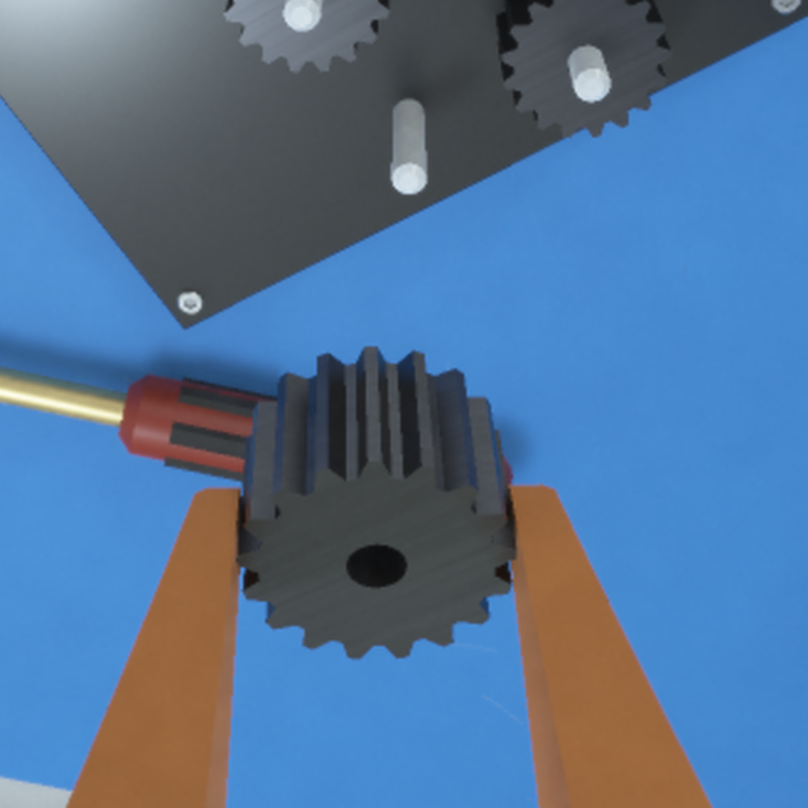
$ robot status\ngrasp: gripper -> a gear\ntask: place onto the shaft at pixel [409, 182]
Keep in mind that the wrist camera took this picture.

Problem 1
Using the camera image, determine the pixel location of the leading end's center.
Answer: [372, 446]
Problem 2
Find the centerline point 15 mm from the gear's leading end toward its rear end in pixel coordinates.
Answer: [376, 551]
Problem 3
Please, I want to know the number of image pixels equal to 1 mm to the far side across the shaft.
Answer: 5.6
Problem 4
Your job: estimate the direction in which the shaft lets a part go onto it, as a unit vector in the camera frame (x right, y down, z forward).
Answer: [0.03, -0.52, 0.85]
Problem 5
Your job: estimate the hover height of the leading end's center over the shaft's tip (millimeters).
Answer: 81 mm
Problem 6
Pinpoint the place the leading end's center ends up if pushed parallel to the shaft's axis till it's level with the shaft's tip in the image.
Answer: [382, 114]
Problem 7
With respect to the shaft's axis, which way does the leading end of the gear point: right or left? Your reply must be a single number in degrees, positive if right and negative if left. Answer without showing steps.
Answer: -2
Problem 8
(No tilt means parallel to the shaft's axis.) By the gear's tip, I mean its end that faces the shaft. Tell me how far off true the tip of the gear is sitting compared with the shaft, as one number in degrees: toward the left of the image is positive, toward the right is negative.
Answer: 2°
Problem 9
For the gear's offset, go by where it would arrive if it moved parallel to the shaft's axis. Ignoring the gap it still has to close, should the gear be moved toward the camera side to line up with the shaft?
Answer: No
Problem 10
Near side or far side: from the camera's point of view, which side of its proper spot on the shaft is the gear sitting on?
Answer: Near side
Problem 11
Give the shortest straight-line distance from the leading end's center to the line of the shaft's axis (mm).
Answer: 13 mm
